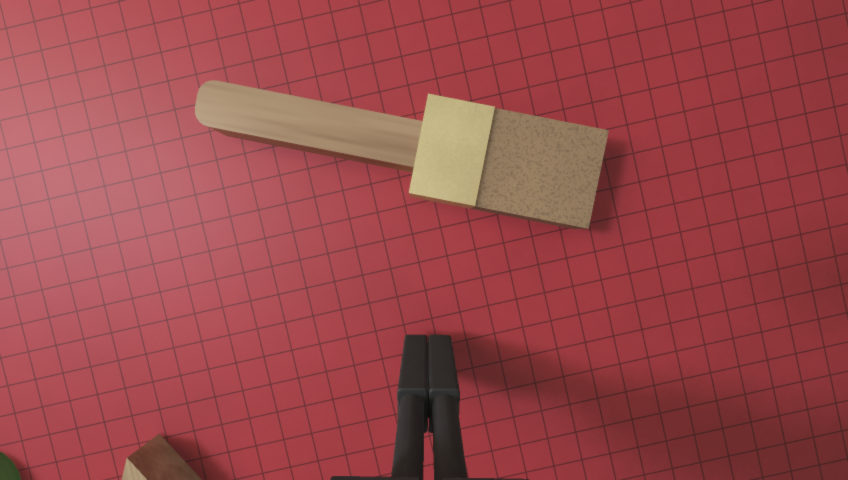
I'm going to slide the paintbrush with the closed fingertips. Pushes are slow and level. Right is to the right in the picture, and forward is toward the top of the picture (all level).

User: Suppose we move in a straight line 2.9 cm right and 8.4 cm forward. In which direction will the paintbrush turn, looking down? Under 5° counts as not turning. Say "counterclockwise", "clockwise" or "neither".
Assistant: counterclockwise

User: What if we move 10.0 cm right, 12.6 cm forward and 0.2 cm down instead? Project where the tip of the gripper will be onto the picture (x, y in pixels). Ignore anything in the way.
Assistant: (671, 42)
